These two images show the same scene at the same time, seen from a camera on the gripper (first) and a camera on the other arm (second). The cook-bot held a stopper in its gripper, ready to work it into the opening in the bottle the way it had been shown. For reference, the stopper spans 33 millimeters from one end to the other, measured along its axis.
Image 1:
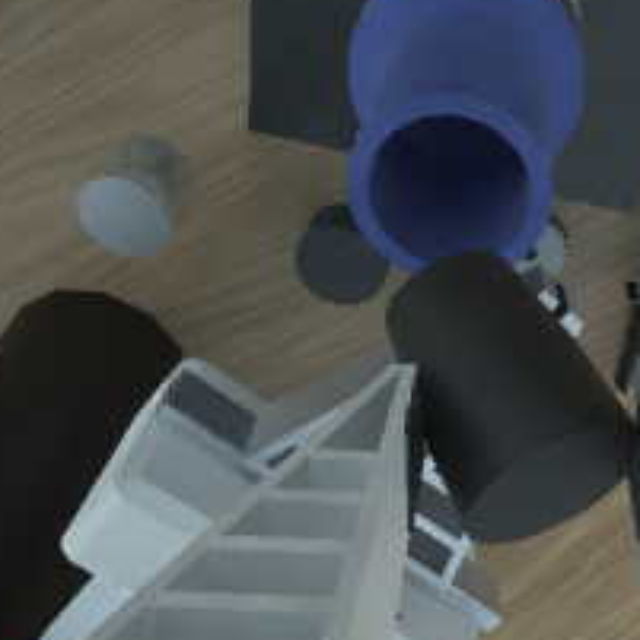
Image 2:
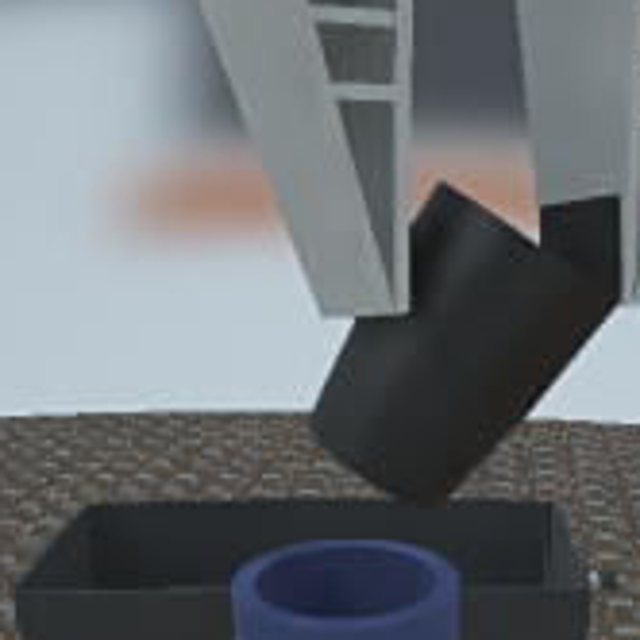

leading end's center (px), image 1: (450, 301)
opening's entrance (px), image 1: (449, 195)
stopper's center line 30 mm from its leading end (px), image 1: (545, 469)
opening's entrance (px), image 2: (345, 579)
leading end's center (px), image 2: (376, 460)
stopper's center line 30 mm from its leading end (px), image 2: (516, 260)
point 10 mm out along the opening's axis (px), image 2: (344, 510)
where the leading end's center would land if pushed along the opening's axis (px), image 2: (376, 595)
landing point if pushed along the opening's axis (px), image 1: (458, 235)
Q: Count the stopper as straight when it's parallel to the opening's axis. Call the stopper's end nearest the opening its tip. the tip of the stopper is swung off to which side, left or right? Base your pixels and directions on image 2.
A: left
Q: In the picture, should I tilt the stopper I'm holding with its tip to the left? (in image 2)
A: No
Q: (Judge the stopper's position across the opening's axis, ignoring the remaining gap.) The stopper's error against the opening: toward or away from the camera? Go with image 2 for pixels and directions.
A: Toward
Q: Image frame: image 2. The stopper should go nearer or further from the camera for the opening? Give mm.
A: Further, 6 mm.
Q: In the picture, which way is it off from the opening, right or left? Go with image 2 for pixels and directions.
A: right
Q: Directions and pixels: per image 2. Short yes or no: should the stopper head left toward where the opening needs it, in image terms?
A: Yes
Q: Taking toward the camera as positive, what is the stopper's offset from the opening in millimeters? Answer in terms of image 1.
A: -7 mm
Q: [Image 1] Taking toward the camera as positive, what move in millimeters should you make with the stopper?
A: 7 mm
